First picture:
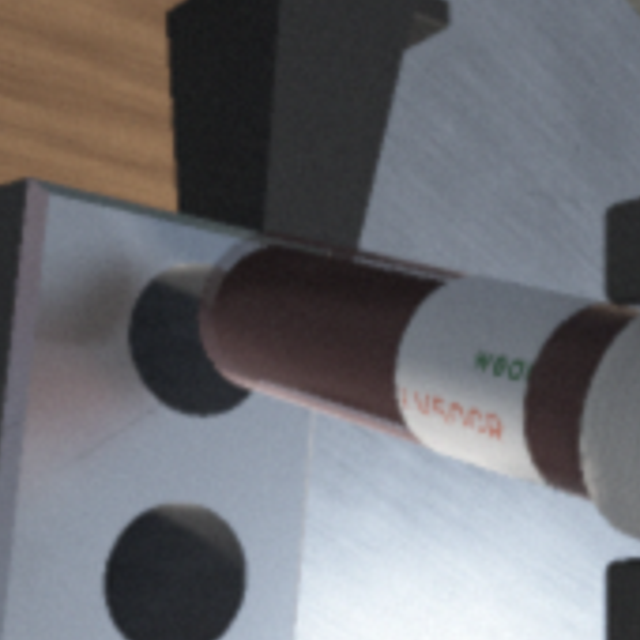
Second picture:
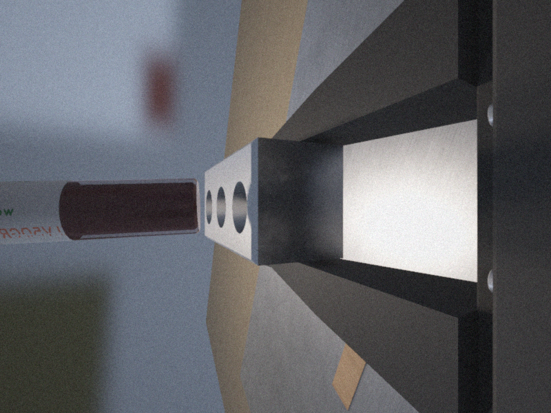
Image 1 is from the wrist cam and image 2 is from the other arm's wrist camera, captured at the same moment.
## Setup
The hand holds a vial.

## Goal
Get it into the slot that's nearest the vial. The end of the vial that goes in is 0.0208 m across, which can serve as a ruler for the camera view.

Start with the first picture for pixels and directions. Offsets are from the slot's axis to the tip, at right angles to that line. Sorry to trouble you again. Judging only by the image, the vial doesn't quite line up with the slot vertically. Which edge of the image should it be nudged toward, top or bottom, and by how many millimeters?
Bottom, 3 mm
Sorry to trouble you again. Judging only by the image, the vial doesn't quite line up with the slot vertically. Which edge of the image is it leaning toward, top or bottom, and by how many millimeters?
Top, 3 mm
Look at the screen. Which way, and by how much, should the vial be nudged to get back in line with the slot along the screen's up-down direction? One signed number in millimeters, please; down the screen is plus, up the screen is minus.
+3 mm
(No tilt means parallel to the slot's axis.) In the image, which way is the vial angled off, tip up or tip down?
Tip up
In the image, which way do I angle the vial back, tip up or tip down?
Tip down
